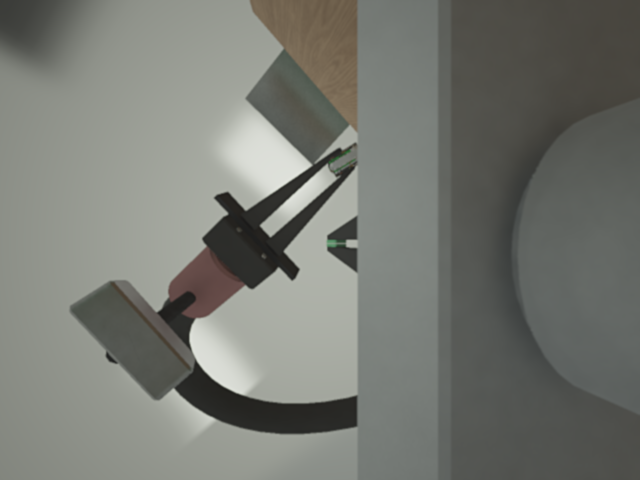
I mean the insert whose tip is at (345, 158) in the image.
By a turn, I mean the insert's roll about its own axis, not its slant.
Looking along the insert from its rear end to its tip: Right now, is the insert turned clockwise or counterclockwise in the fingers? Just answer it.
counterclockwise
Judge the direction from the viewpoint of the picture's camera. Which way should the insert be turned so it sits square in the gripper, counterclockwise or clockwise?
counterclockwise
